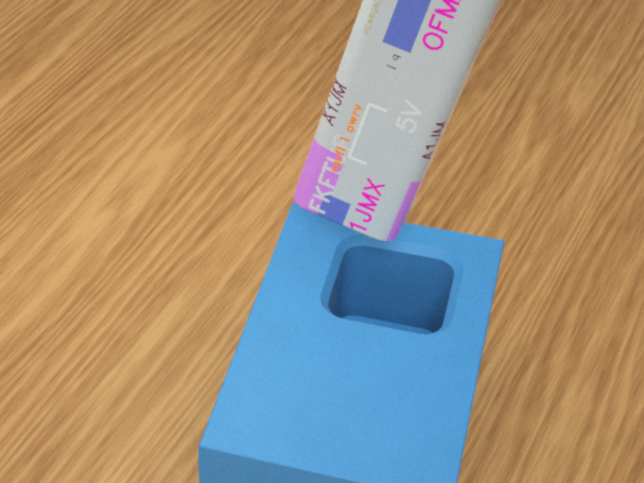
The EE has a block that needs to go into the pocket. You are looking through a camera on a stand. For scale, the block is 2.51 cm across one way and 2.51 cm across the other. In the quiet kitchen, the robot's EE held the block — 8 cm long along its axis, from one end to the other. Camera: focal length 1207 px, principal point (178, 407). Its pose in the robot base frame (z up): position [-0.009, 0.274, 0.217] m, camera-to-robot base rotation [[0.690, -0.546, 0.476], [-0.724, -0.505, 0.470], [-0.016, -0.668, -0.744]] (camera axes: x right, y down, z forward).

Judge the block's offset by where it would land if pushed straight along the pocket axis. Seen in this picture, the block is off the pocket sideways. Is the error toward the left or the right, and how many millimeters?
Toward the left, 11.3 mm
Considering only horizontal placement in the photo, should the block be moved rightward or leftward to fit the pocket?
It should be moved rightward.
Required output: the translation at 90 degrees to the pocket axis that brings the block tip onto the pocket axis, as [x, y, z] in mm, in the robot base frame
[-4.5, -16.3, 0.0]
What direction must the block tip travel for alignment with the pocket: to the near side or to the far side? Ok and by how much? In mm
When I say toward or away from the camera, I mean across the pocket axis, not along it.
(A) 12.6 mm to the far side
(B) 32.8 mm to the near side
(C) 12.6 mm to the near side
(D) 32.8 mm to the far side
C
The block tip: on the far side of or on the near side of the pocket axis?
Far side
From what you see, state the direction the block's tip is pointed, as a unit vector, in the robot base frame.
[-0.26, 0.11, -0.96]
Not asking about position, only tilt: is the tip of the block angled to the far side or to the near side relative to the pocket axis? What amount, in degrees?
Near side, 9°
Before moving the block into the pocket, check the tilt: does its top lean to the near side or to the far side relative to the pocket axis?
Far side
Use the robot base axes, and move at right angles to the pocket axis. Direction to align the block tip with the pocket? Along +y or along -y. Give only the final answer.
-y
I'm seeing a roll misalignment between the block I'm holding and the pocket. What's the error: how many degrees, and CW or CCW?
5° CW
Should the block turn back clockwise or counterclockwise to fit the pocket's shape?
counterclockwise
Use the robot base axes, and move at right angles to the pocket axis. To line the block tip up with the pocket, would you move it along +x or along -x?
-x
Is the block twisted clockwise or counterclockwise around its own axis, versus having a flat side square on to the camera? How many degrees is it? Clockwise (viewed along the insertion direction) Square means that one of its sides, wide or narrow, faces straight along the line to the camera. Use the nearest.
Clockwise, 4°
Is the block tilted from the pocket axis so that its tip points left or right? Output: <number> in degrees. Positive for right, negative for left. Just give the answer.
-13
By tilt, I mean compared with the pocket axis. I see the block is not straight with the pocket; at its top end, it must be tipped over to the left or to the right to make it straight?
It must be tipped to the left.
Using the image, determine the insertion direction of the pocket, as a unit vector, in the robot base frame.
[0.00, 0.00, -1.00]
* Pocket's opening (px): (392, 282)
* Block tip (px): (353, 202)
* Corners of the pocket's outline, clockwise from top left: (348, 236), (458, 256), (441, 332), (324, 309)
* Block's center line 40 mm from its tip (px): (416, 41)
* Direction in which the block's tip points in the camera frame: [-0.24, 0.73, 0.64]
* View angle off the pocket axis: 48°
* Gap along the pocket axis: 11.7 mm
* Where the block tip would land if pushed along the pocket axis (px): (348, 241)
